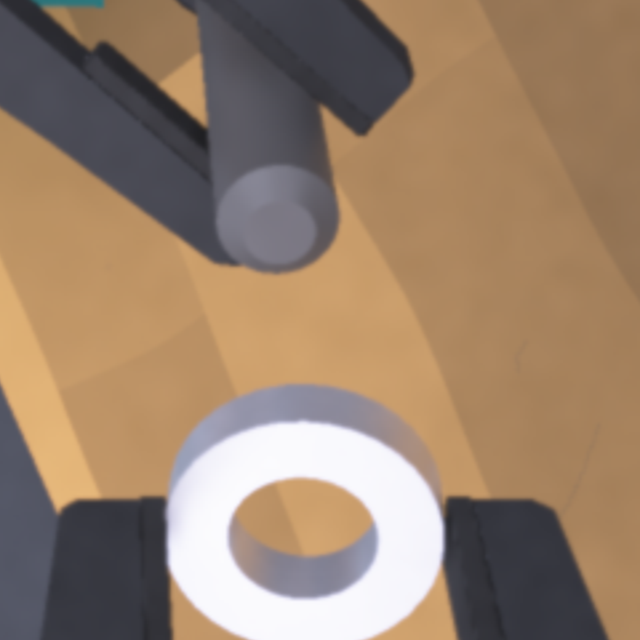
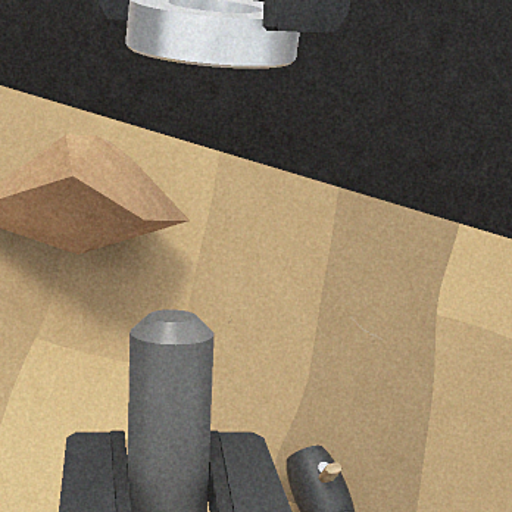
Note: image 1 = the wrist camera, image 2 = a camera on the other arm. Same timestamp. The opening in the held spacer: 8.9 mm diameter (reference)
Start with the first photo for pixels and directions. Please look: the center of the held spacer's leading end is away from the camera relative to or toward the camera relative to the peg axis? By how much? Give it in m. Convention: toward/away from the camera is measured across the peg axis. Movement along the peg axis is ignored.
0.004 m away

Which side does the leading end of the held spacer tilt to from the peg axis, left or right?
Right

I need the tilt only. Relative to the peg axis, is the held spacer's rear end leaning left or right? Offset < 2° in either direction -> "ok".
Left

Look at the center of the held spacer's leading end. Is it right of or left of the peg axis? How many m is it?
0.001 m left

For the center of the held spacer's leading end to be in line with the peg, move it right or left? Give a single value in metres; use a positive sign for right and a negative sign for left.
0.001
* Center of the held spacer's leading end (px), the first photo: [305, 495]
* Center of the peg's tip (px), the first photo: [279, 232]
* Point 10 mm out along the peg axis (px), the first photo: [290, 308]
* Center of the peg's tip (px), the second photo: [172, 315]
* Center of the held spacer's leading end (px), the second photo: [209, 53]
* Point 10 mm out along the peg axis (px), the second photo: [175, 216]
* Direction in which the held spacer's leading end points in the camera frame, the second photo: [-0.07, 0.93, 0.37]
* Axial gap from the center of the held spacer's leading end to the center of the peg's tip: 0.025 m
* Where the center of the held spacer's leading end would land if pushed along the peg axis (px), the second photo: [200, 309]
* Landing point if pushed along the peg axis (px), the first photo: [277, 283]
